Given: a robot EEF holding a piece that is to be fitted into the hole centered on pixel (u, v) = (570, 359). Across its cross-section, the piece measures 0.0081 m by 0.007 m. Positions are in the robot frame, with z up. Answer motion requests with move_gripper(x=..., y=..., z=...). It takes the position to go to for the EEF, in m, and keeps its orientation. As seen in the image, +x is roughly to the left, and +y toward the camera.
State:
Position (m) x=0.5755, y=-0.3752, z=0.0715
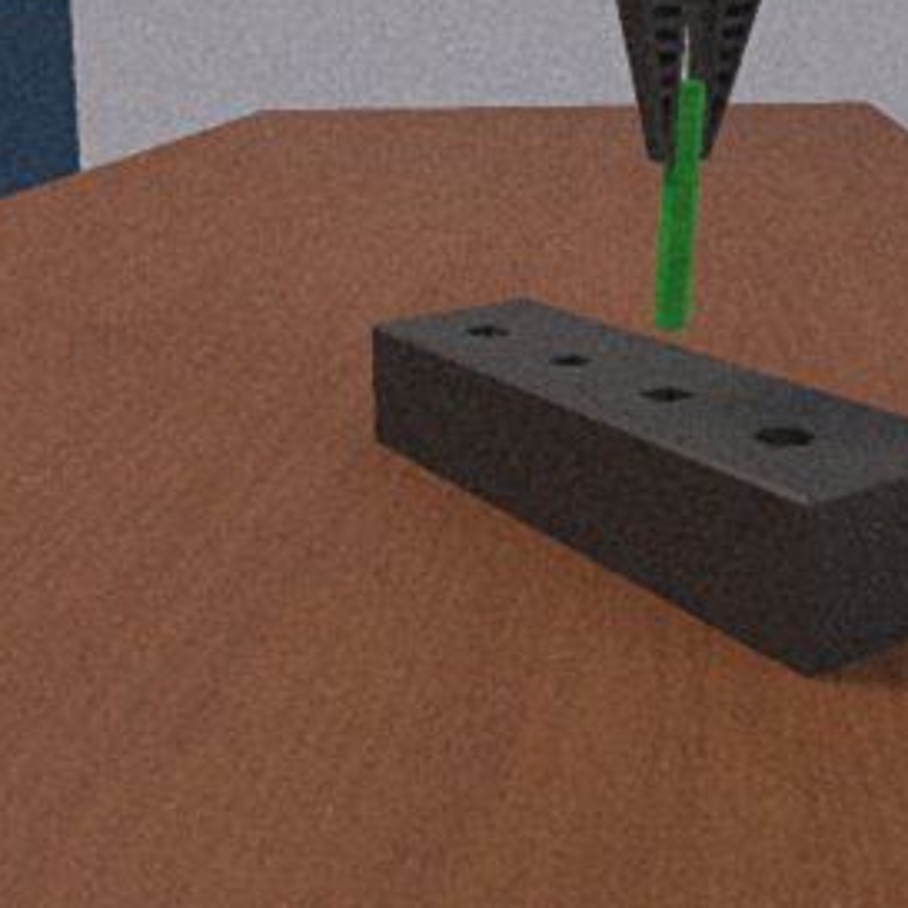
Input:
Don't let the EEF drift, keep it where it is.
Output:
move_gripper(x=0.5755, y=-0.3752, z=0.0715)
